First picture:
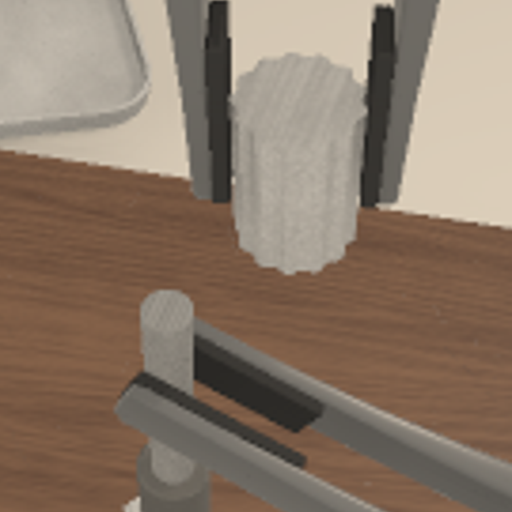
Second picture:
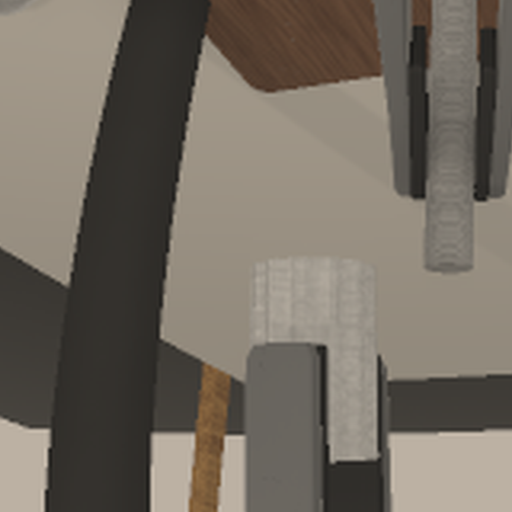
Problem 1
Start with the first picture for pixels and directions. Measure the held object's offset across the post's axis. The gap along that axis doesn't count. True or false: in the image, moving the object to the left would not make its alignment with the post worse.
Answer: True
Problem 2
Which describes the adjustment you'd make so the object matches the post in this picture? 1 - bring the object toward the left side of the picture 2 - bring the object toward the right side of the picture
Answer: 1
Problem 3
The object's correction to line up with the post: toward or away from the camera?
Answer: Toward
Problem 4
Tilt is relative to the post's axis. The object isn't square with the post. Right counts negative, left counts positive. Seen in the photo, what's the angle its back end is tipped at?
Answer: 3.3°
